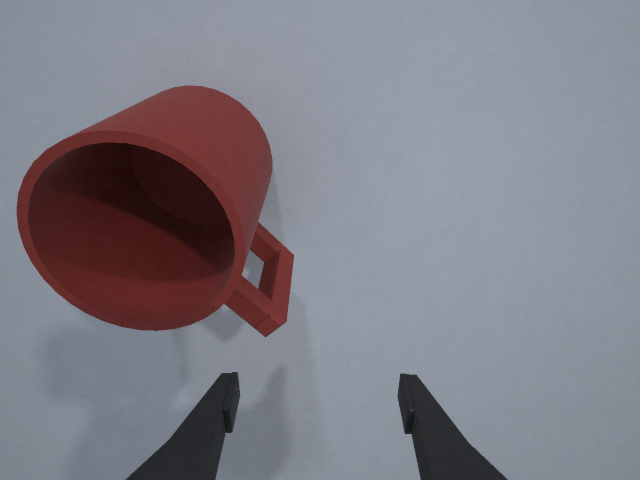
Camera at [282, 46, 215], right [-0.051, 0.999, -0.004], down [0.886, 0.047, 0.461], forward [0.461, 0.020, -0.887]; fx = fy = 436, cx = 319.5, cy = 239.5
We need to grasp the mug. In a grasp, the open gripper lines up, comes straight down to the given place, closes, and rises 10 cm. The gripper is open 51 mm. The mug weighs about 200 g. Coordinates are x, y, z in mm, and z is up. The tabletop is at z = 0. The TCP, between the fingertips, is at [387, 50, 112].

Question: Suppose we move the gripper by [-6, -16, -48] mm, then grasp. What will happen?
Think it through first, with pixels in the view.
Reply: Open fingertips: [219, 283] and [344, 284]
Their height above the table: 64 mm
Way in: a finger hits the mug at [204, 316].
Answer: A finger hits the mug on the way in.
